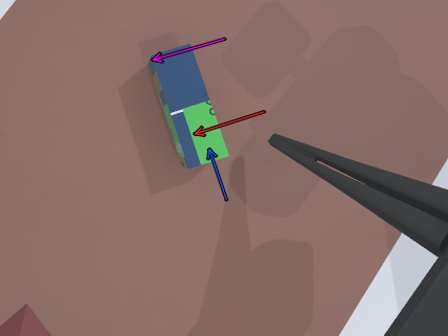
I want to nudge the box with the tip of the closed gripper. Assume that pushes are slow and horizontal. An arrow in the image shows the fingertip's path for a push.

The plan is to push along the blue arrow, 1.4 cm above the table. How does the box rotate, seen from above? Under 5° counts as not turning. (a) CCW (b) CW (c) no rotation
c
